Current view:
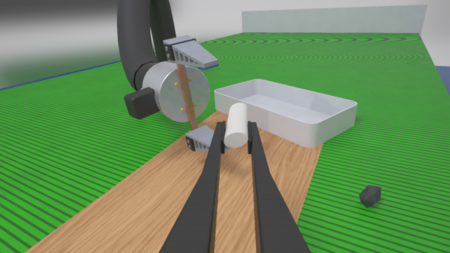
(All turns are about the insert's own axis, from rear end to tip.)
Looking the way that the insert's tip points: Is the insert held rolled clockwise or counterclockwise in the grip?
Counterclockwise
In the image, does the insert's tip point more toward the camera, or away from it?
Away
